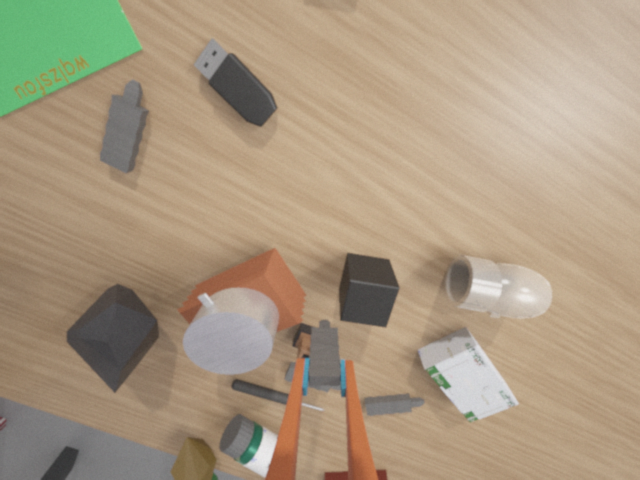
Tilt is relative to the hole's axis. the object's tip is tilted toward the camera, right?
no

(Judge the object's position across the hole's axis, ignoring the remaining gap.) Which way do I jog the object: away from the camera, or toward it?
away

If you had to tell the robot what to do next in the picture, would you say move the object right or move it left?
I'd say move it left.

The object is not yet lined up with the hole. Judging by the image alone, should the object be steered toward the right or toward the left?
Toward the left

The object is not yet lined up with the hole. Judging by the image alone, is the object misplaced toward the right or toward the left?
Toward the right
